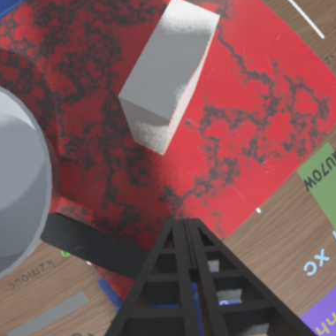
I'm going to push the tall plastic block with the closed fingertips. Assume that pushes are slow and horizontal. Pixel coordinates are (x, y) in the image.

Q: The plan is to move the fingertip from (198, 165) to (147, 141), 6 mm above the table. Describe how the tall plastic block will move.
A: It slides, and turns clockwise by about 30° (seen from above).
